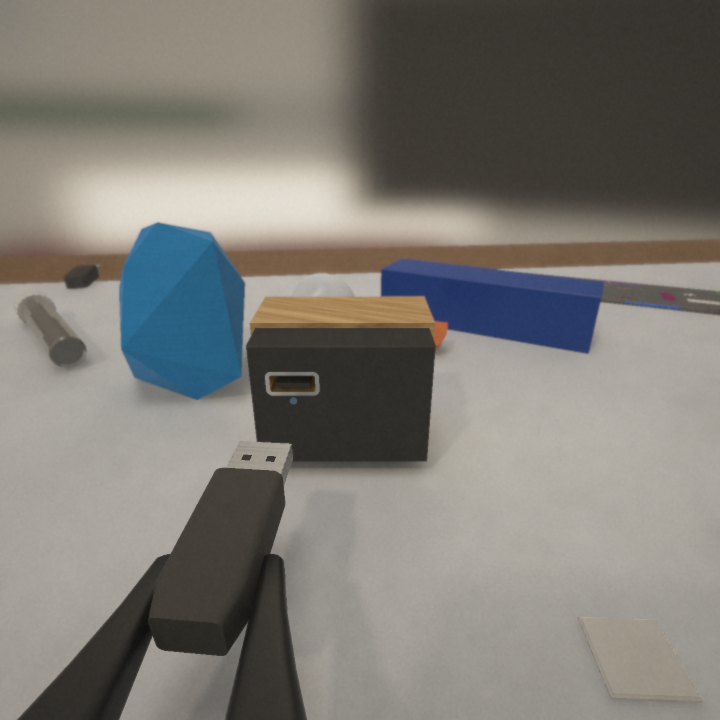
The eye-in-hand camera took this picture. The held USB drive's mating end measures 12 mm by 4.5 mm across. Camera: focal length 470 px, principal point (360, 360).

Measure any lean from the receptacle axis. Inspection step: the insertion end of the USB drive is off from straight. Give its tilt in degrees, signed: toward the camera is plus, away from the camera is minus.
4°

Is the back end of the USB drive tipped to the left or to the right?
left

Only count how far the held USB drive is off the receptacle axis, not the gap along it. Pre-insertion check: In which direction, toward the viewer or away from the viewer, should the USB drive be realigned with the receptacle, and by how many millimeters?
Toward the viewer, 2.7 mm

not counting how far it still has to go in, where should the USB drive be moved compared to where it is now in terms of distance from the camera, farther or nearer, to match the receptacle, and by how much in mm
nearer, 2.7 mm

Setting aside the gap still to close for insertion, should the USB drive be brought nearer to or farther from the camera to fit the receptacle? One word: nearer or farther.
nearer

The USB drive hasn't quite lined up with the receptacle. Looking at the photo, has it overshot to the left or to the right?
It has overshot to the left.
